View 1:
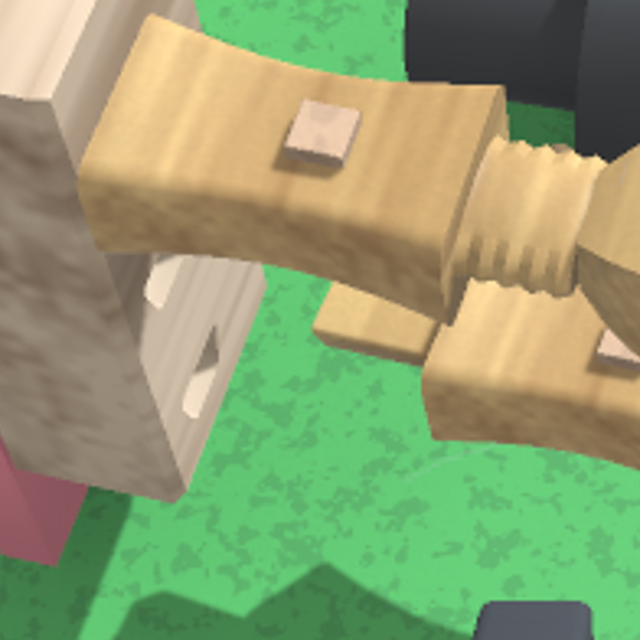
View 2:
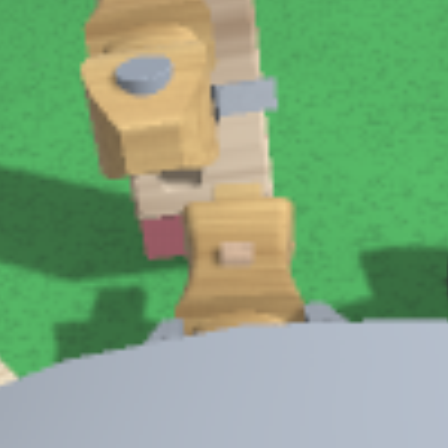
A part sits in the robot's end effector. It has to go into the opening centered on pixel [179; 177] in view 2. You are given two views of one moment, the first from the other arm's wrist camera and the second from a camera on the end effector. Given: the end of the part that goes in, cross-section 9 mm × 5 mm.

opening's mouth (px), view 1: [203, 377]
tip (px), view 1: [330, 309]
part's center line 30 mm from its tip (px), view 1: [606, 371]
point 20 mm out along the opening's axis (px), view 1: [392, 418]
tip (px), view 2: [237, 194]
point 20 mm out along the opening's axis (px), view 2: [183, 232]
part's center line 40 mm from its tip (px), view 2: [240, 309]
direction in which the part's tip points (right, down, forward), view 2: [0.13, -0.49, 0.86]
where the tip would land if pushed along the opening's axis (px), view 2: [233, 168]
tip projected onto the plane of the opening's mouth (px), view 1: [236, 289]
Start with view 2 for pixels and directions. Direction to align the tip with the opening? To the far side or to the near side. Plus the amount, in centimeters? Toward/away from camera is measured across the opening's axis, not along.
far side, 0.1 cm
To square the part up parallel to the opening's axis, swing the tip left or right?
left
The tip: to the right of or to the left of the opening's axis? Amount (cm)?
right, 1.1 cm
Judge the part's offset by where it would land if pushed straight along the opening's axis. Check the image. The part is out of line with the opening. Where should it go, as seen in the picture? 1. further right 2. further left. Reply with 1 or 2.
2
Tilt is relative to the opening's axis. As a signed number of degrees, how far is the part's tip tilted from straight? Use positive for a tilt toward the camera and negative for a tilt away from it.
-4.0°
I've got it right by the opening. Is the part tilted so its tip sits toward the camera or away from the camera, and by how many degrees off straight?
Tip away from the camera, 4.0°
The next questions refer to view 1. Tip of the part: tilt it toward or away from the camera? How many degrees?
Toward, 5.0°
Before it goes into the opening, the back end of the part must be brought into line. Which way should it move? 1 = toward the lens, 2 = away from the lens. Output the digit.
2
